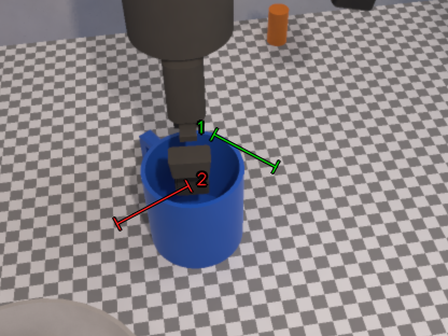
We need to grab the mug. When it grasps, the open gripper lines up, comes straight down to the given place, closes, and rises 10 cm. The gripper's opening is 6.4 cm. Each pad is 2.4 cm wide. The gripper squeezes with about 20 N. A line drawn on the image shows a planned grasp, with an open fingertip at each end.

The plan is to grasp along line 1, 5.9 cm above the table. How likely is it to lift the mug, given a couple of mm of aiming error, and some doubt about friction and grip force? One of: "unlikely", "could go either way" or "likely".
unlikely
